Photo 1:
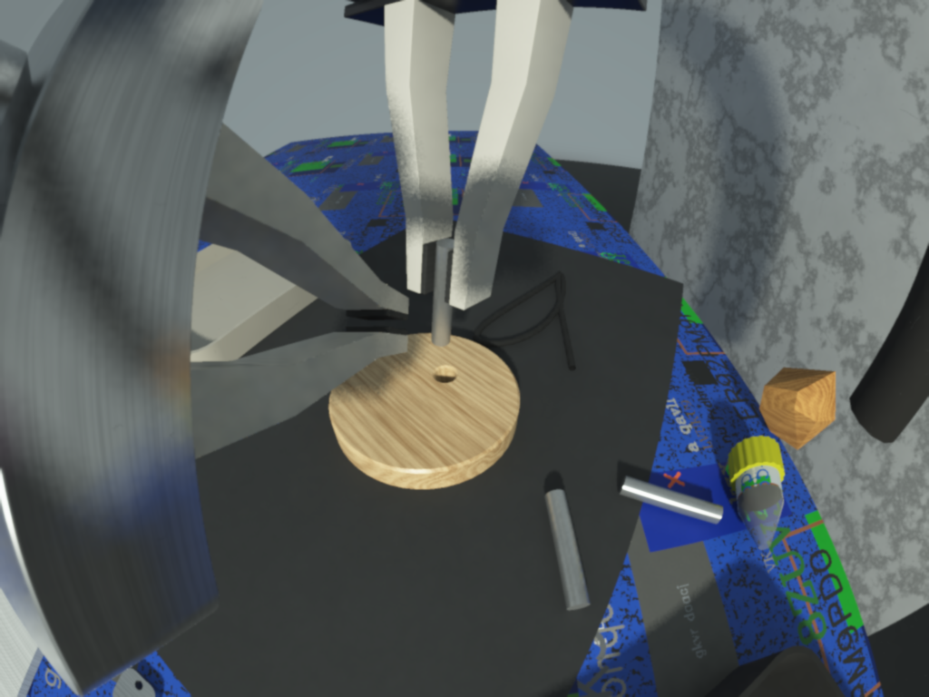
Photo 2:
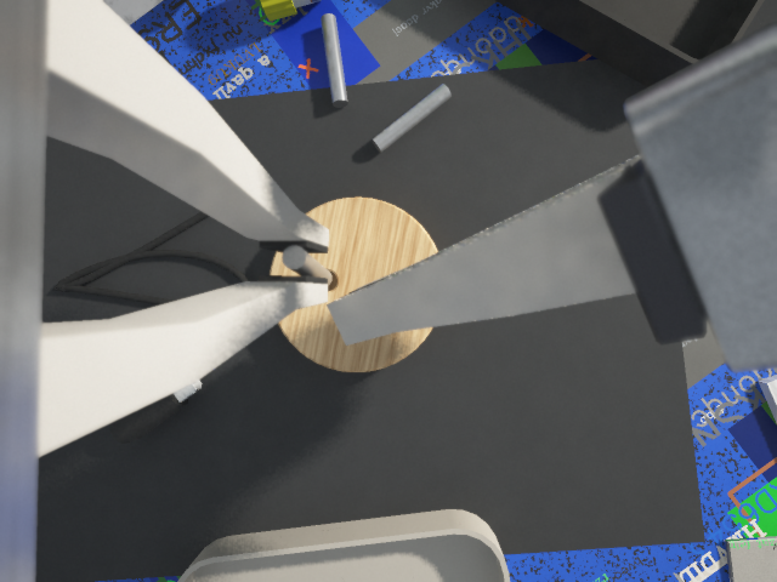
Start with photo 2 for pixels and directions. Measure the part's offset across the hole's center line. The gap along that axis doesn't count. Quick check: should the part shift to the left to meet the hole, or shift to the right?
It should shift to the left.
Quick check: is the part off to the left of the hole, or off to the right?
It's off to the right.
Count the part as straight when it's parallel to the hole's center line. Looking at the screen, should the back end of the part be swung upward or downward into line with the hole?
downward
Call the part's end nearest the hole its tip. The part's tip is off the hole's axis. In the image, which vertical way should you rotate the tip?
Up
